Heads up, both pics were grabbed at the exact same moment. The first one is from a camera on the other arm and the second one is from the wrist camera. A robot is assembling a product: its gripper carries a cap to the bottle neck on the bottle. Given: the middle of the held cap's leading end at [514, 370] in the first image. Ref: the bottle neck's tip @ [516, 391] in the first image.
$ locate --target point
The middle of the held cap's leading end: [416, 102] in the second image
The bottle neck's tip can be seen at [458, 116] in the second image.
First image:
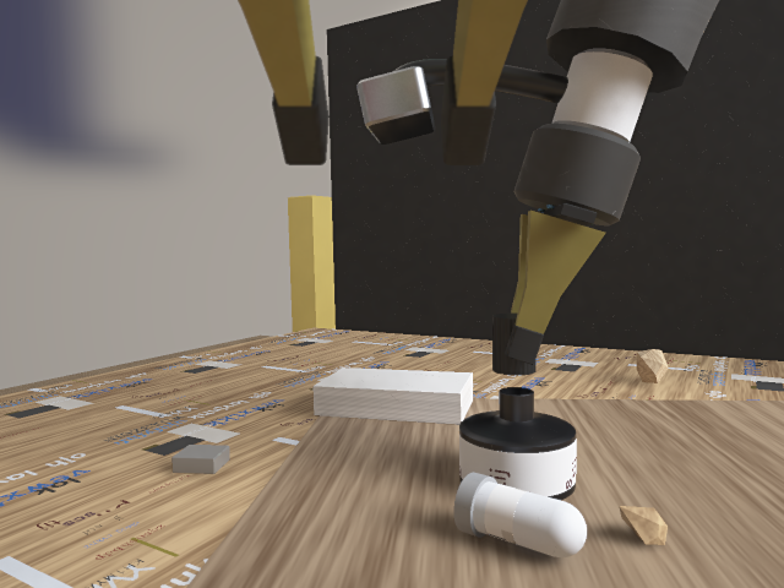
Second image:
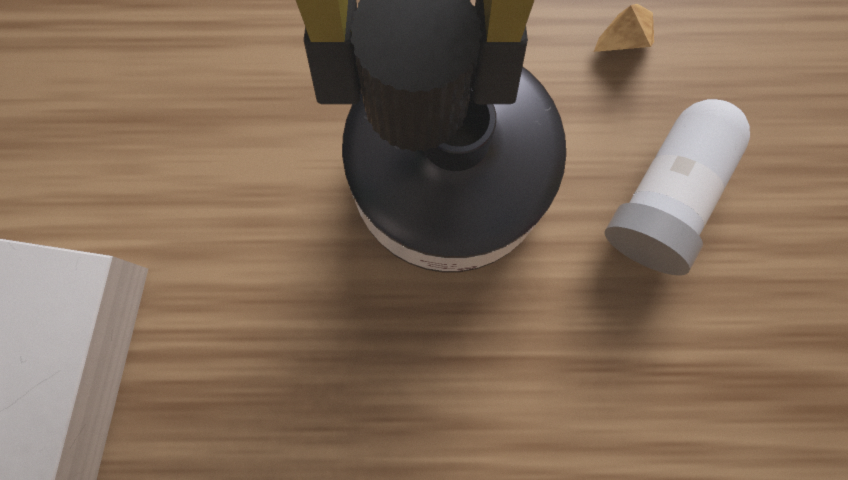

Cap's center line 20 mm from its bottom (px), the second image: [416, 60]
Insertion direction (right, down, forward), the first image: [0.02, 1.00, 0.09]
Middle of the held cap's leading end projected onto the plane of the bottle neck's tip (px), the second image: [416, 117]

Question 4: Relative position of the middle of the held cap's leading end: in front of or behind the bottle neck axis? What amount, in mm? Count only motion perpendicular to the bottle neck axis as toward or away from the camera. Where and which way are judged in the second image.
0.9 mm in front

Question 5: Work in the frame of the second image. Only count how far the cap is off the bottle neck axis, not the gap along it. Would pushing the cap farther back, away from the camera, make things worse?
No

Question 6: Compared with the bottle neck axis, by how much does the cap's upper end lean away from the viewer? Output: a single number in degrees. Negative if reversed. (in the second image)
0
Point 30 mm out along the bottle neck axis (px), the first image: [516, 337]
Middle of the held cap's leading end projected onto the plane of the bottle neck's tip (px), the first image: [514, 386]
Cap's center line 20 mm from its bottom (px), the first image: [514, 335]

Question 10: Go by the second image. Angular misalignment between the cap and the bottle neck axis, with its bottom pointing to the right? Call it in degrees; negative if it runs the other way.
0
